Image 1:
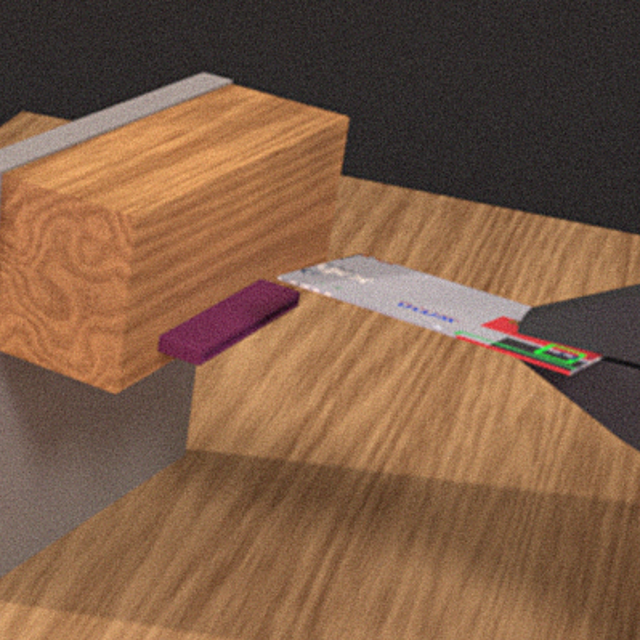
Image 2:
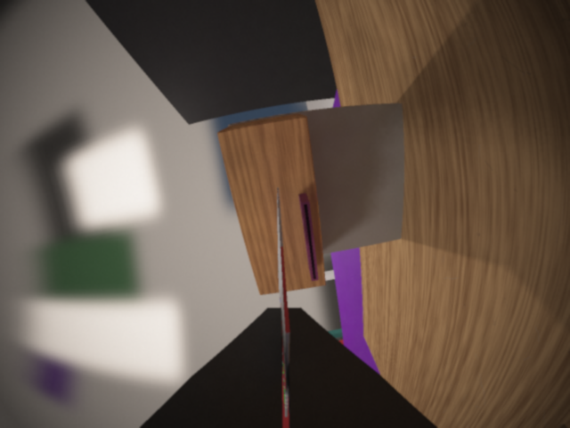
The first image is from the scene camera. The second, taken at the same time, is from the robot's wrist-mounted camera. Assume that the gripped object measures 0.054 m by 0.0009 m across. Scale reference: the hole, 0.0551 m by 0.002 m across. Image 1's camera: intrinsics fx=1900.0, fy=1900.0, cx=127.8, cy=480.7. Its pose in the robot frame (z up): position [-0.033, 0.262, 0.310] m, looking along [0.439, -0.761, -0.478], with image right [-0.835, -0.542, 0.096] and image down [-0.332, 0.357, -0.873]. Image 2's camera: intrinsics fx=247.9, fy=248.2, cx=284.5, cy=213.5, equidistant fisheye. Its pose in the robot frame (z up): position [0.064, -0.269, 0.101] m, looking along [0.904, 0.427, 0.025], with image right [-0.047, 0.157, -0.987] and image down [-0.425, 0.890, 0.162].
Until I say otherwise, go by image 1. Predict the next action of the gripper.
Roll the gripped object 9.0° counterclockwise, as seen from its tail end. Shift the gripped object 23 mm down in the image and 8 mm toward the camera. Then slide it straight in.
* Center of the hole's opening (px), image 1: [251, 327]
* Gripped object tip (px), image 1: [320, 265]
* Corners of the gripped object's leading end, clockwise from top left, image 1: [279, 275], [358, 253], [357, 256], [279, 278]
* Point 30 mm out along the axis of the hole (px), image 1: [344, 359]
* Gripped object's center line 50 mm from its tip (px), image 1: [480, 316]
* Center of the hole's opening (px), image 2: [310, 245]
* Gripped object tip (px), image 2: [278, 234]
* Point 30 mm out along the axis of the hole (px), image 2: [318, 276]
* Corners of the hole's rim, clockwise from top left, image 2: [303, 205], [307, 204], [316, 278], [313, 278]
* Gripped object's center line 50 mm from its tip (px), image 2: [281, 301]
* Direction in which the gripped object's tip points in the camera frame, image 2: [-0.05, -0.43, 0.90]
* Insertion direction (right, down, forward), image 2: [-0.05, -0.43, 0.90]
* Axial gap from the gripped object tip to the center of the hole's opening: 10 mm
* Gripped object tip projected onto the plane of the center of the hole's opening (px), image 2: [278, 225]
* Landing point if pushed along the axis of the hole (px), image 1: [288, 255]
